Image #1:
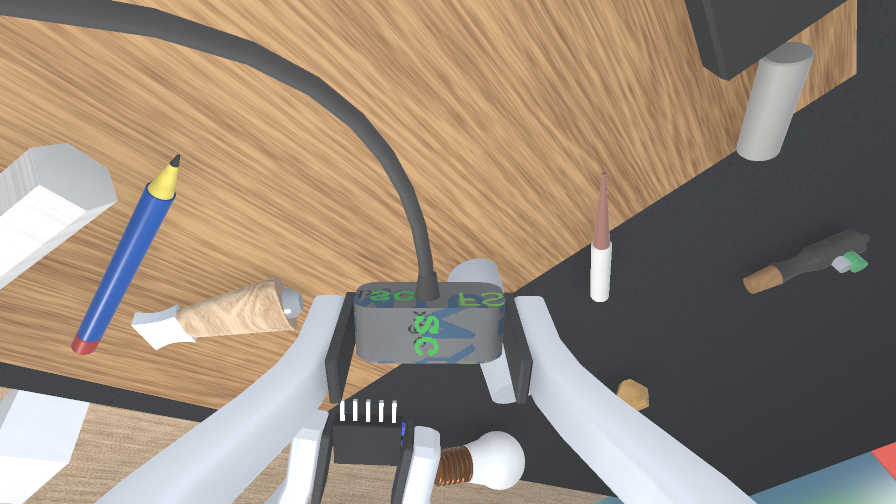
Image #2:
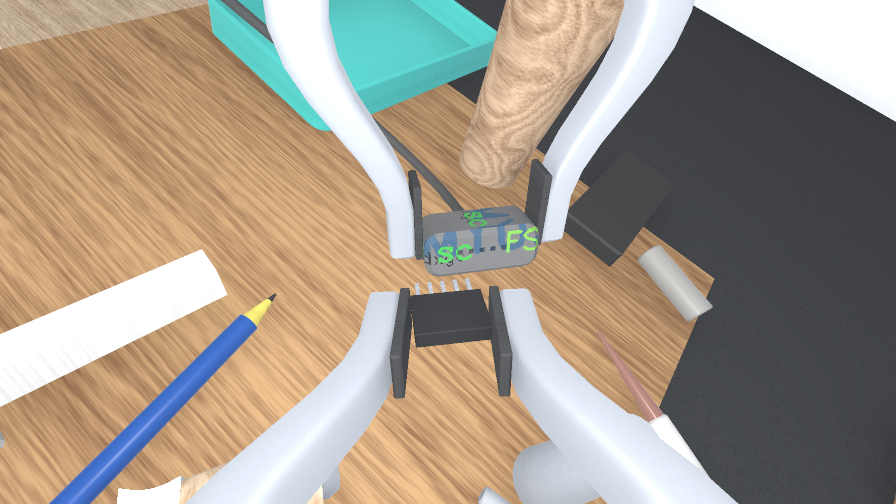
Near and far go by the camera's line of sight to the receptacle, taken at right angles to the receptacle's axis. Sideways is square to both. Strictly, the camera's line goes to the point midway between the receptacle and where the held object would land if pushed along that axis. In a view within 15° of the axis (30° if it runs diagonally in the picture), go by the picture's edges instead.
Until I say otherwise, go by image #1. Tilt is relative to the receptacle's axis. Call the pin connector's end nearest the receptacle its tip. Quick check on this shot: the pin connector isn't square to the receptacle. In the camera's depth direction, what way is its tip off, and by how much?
Toward the camera, 5°

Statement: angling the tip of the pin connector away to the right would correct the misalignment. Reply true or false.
false

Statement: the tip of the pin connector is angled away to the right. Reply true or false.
true

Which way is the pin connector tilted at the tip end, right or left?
Right

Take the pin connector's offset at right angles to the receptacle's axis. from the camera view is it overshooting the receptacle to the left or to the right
to the left
